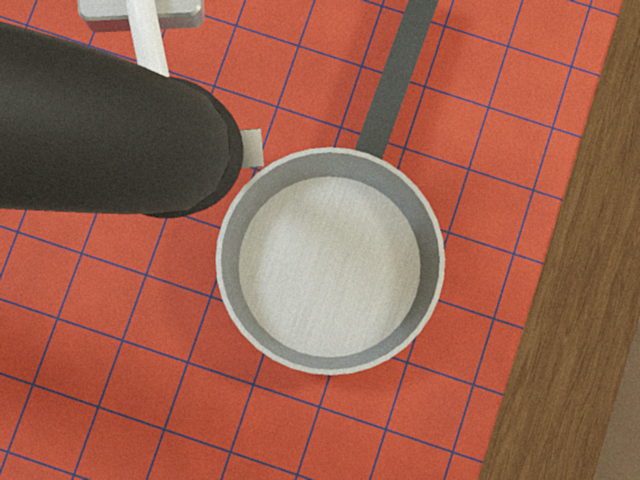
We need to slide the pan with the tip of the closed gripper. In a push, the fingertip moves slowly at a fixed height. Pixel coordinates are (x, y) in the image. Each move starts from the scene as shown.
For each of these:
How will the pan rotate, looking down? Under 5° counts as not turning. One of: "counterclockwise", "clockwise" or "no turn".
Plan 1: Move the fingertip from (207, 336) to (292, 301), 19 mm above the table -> counterclockwise
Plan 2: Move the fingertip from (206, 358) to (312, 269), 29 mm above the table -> no turn
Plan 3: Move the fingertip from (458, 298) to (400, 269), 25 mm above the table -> no turn
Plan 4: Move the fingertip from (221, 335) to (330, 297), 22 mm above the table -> counterclockwise
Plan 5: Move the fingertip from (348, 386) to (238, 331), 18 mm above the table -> clockwise
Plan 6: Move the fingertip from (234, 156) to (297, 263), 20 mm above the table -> counterclockwise
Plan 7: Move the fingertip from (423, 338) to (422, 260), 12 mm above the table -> counterclockwise
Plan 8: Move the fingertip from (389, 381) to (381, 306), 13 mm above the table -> counterclockwise
